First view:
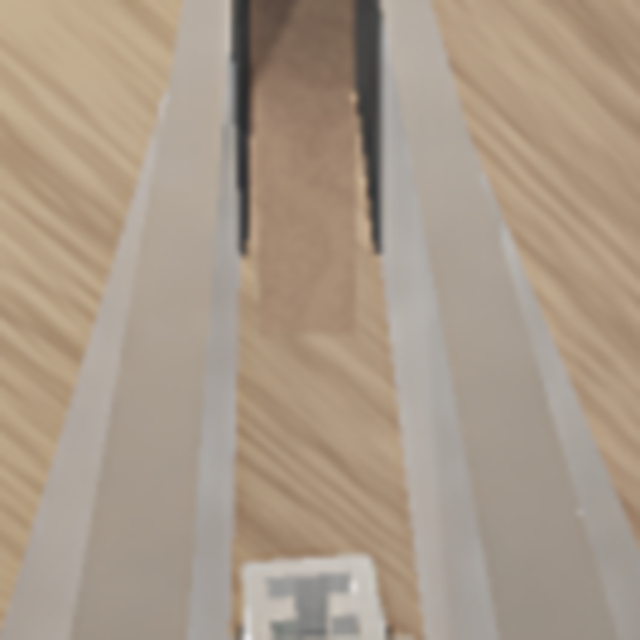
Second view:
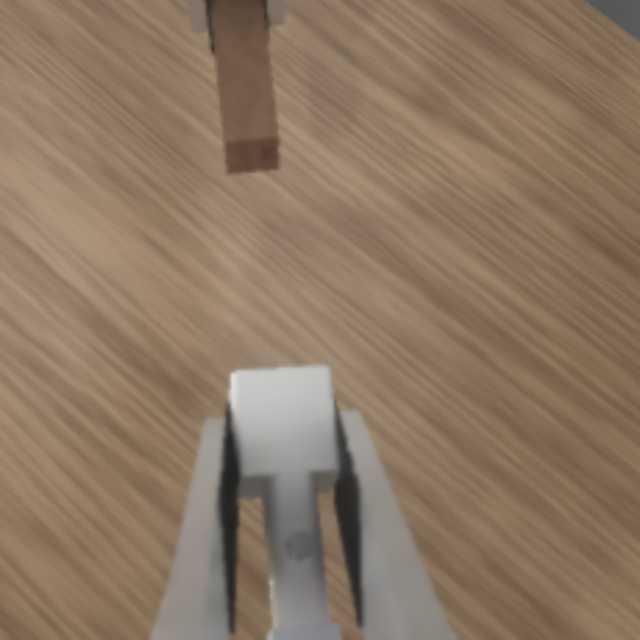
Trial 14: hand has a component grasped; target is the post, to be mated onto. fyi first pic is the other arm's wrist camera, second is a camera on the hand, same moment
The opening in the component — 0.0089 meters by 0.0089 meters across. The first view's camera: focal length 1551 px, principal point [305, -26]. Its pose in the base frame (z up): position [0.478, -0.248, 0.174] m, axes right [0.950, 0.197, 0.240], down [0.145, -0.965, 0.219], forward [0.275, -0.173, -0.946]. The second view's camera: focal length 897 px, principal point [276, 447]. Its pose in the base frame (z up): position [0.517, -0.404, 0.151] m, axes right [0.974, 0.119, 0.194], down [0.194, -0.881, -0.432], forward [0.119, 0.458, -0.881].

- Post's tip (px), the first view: [307, 307]
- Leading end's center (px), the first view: [312, 606]
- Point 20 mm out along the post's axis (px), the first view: [310, 484]
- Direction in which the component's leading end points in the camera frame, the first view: [0.00, -0.93, -0.37]
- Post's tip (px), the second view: [252, 156]
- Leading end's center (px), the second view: [277, 384]
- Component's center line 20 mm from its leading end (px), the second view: [290, 519]
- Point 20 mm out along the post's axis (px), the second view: [265, 272]
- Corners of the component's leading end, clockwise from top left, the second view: [230, 370], [330, 364], [319, 397], [229, 403]
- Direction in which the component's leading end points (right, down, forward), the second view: [-0.09, -0.96, 0.28]
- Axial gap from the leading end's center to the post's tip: 37.1 mm
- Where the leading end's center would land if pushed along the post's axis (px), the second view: [253, 164]
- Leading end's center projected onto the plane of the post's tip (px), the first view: [306, 293]

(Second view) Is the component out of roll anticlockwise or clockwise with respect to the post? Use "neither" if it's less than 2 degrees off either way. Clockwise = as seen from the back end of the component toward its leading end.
Clockwise

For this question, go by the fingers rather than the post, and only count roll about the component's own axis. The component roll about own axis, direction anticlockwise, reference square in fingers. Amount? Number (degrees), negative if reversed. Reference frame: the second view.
-4

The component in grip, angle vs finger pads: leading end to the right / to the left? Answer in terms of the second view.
Left

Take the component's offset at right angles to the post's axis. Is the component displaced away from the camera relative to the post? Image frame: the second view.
Yes

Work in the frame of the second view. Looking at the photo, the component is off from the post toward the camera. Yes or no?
No
